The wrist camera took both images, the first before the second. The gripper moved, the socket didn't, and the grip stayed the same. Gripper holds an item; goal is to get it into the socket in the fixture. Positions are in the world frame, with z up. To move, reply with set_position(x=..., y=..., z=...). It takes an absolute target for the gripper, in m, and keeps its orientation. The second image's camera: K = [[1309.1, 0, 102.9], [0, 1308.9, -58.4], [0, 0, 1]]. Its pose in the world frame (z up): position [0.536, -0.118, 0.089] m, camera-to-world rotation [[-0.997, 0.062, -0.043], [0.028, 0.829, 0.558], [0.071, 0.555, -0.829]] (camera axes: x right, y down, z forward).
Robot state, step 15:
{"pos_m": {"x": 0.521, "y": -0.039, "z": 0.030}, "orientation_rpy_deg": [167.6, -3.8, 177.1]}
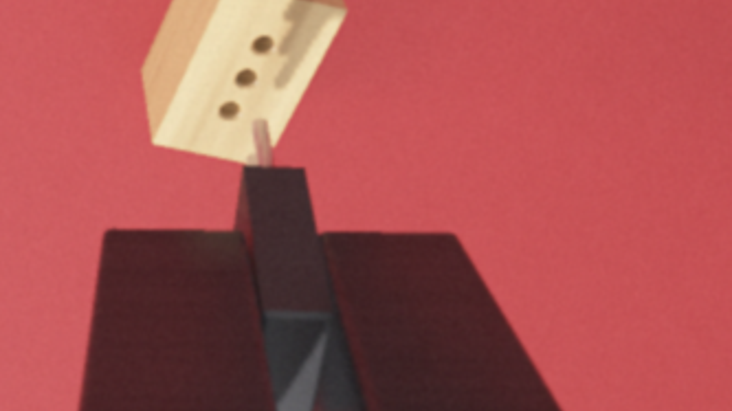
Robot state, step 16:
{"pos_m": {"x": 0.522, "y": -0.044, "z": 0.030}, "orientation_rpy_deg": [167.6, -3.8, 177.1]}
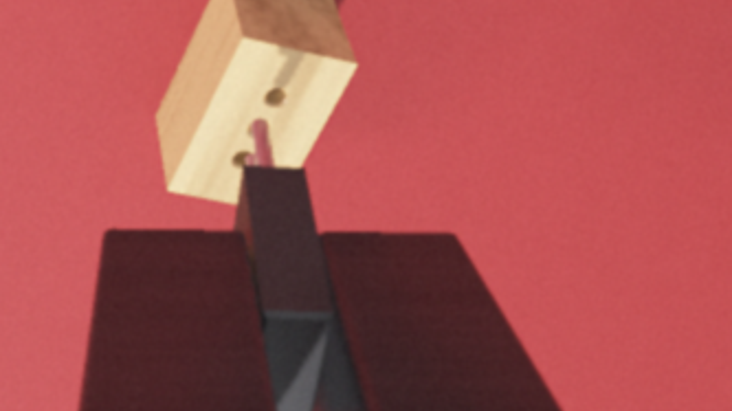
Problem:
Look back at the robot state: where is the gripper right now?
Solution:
{"x": 0.522, "y": -0.044, "z": 0.030}
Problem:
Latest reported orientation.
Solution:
[167.6, -3.8, 177.1]
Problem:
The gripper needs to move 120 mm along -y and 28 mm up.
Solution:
set_position(x=0.522, y=-0.164, z=0.058)
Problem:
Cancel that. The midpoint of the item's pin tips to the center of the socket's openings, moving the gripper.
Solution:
set_position(x=0.521, y=-0.042, z=0.025)
